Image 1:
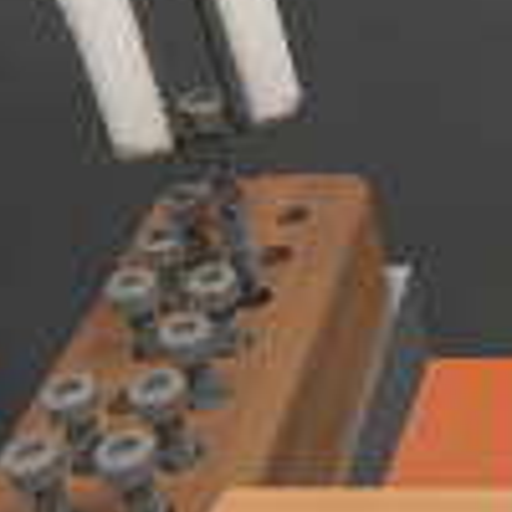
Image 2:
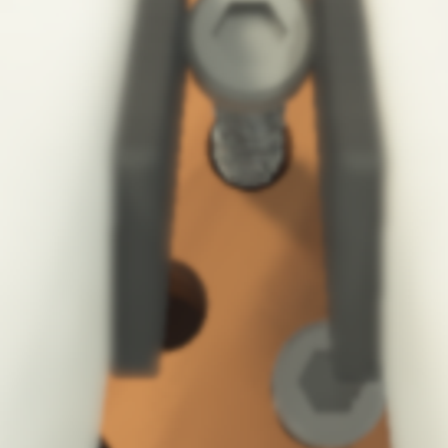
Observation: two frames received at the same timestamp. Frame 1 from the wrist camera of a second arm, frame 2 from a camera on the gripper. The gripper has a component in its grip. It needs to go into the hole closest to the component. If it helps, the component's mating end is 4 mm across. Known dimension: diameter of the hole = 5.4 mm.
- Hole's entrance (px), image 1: (253, 298)
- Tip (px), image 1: (250, 287)
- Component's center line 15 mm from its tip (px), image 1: (225, 192)
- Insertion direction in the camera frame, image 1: [0.12, 0.85, 0.52]
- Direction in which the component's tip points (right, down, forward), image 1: [0.10, 0.85, 0.51]
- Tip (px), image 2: (248, 154)
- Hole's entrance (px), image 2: (250, 146)
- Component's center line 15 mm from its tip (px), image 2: (249, 97)
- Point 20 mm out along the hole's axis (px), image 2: (259, 69)
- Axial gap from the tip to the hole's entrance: 1.4 mm
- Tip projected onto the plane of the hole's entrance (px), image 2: (248, 158)
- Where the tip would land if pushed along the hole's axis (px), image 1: (252, 296)

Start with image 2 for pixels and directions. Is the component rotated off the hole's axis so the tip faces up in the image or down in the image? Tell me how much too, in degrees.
0°

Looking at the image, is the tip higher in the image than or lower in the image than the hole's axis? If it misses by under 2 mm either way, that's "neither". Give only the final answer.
neither
